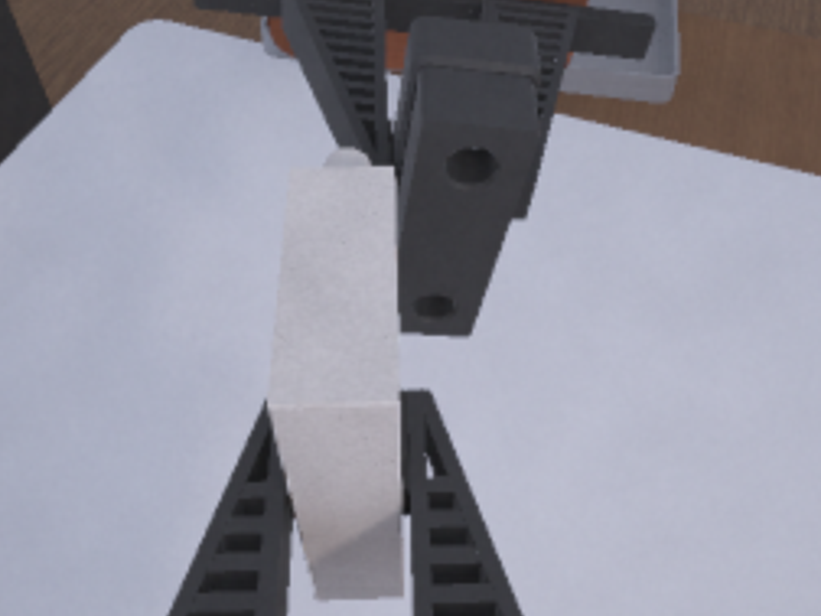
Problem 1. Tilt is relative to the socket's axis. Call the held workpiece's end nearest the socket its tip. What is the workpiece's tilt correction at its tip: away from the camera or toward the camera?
The tip needs 5° toward the camera.

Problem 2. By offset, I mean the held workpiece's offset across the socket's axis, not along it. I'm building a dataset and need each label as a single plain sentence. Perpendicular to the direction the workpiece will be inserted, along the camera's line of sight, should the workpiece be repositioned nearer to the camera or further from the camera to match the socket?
It should be repositioned further from the camera.

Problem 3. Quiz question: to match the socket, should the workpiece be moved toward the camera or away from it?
Away from it

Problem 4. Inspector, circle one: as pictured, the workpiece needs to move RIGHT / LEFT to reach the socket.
Right

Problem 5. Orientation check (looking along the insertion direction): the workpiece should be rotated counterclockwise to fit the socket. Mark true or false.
False

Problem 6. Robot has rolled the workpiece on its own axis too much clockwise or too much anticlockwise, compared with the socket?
anticlockwise
